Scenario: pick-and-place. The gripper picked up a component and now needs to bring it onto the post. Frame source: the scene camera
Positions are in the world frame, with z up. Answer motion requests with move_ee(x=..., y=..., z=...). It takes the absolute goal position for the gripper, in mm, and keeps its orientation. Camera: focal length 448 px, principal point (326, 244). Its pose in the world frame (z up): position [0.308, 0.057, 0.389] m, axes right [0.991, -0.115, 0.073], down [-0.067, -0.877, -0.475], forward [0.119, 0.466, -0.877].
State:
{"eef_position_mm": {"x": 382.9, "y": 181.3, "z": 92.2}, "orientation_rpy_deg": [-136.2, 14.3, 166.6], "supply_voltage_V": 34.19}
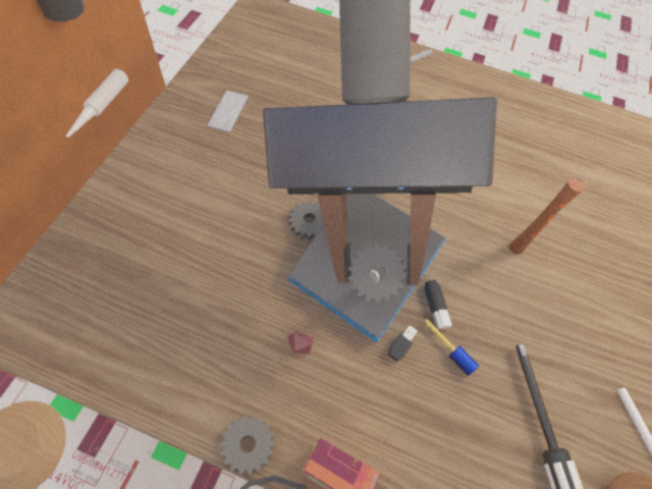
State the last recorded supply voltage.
34.19 V

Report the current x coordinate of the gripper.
382.9 mm

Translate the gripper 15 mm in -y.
move_ee(x=382.9, y=166.3, z=92.2)

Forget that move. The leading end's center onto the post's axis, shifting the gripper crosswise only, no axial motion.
move_ee(x=377.6, y=181.8, z=91.0)
